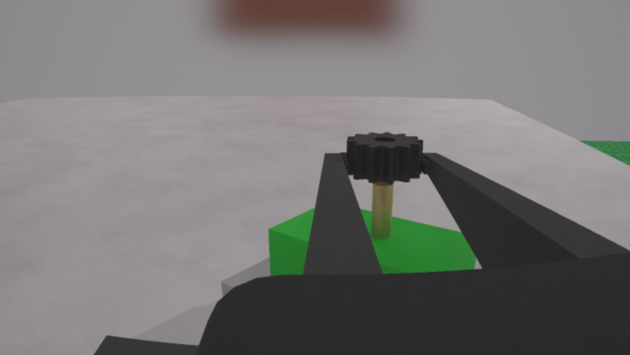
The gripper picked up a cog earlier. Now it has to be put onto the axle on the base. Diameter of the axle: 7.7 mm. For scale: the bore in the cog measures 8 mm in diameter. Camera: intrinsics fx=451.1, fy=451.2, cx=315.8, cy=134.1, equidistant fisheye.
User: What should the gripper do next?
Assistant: It's lined up and straight, so slide it straight on.
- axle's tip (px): (383, 182)
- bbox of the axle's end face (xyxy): [372, 179, 393, 186]
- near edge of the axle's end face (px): (383, 186)
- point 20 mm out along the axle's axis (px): (385, 128)
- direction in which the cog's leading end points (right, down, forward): [0.00, 0.98, 0.20]
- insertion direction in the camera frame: [0.00, 0.98, 0.20]
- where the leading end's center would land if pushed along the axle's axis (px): (383, 182)
